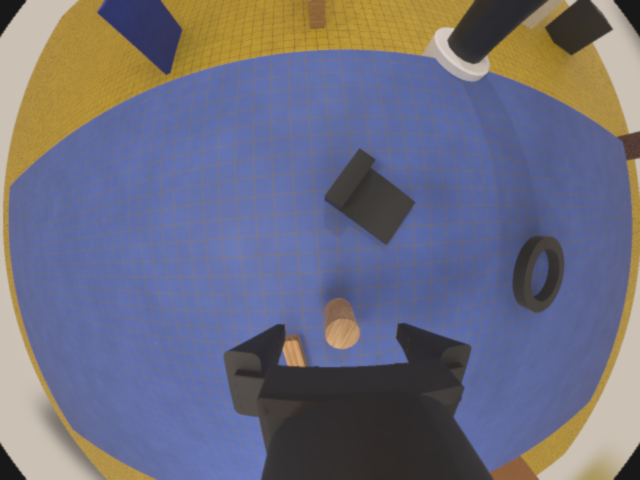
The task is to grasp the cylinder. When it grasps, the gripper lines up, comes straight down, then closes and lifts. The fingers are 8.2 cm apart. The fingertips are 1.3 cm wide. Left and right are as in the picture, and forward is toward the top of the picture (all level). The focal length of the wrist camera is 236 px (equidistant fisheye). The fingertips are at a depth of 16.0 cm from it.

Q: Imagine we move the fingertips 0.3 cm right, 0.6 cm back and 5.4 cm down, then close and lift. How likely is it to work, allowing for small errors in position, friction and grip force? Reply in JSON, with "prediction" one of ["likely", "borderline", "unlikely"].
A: {"prediction": "likely"}

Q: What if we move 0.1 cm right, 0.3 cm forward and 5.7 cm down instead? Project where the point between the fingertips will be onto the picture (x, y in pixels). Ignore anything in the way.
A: [338, 303]

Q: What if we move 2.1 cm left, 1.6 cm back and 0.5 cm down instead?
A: [313, 348]

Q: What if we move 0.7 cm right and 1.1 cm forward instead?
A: [352, 319]

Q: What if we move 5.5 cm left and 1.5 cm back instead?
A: [268, 348]

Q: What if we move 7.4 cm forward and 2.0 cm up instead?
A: [347, 229]

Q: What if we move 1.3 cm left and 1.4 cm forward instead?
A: [323, 315]

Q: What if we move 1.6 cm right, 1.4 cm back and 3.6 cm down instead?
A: [356, 328]
